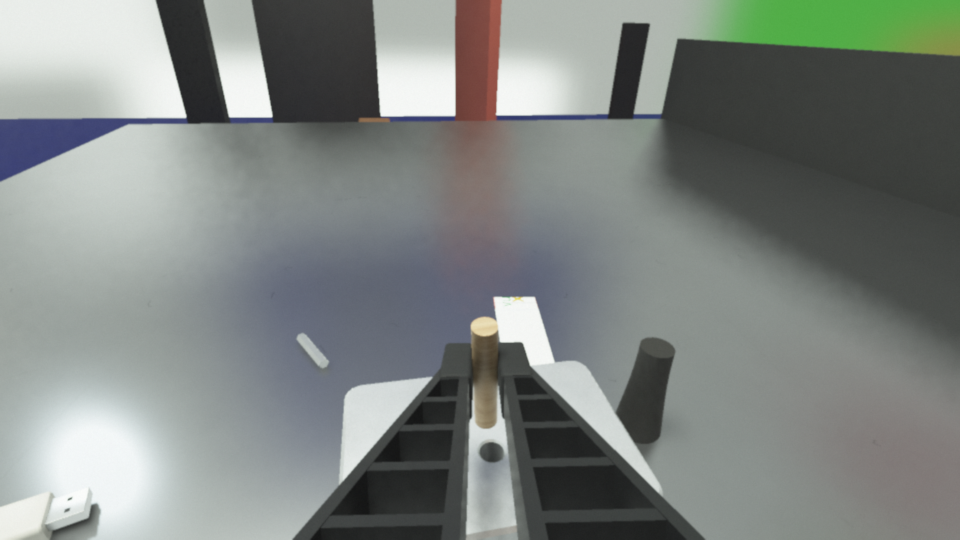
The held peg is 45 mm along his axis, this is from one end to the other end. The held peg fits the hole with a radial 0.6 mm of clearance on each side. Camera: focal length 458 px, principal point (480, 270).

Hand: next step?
Tilt the held peg's back end 2° right and 7° away from the camera, pivoting on its tip. Move the held peg 3 mm right and 2 mm away from the camera. Then guide it straight in.

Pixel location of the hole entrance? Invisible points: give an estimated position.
(491, 450)

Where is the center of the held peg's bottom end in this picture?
(486, 419)

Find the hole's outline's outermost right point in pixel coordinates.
(504, 451)

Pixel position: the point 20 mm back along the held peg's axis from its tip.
(485, 381)

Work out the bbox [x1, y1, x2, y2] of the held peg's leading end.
[474, 409, 497, 429]

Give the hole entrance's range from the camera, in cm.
18.7 cm

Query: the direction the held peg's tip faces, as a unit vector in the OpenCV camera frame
[0.02, 0.82, 0.58]

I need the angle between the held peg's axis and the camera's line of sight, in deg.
37

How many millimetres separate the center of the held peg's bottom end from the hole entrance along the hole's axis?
19 mm

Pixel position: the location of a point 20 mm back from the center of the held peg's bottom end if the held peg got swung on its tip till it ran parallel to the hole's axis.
(488, 376)

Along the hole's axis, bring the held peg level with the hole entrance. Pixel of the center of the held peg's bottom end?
(484, 454)
